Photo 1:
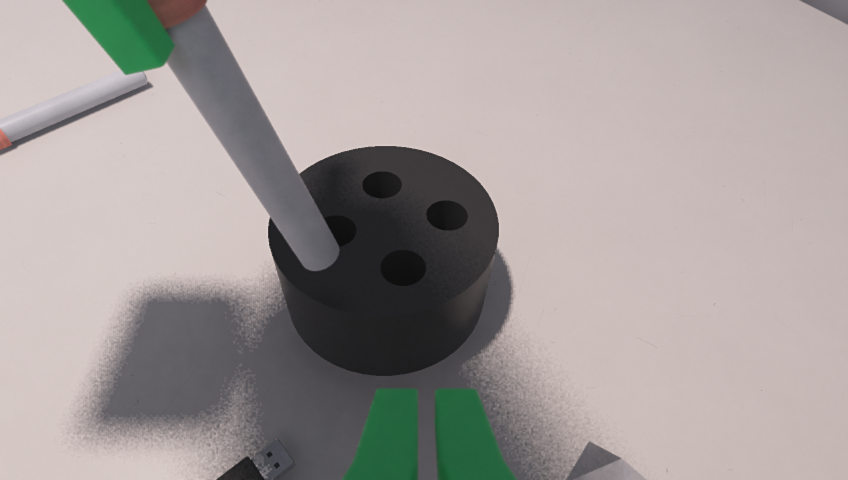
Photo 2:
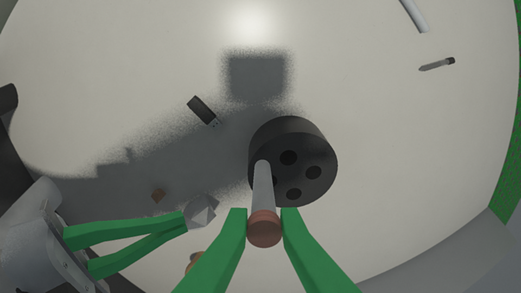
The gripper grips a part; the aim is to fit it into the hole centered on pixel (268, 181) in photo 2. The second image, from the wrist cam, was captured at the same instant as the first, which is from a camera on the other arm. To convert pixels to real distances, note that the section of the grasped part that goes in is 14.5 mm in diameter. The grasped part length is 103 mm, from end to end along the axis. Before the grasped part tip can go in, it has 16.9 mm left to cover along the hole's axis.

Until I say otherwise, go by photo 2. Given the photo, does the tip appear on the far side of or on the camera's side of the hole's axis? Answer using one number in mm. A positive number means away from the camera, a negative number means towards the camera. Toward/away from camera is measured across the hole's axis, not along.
-30.5
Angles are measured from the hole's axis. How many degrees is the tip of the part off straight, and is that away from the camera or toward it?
14°, away from the camera
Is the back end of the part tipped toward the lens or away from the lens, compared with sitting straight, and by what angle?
Toward the lens, 14°
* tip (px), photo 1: (321, 255)
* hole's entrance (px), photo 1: (403, 267)
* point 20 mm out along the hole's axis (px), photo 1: (403, 234)
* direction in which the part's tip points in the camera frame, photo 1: [0.21, 0.61, 0.76]
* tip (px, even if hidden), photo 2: (262, 166)
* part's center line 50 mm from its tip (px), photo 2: (263, 189)
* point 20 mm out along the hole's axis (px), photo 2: (270, 193)
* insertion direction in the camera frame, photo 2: [-0.03, -0.46, 0.89]
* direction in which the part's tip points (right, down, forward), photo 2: [0.00, -0.23, 0.97]
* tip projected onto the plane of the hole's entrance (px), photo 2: (261, 157)
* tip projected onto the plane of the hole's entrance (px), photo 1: (326, 283)
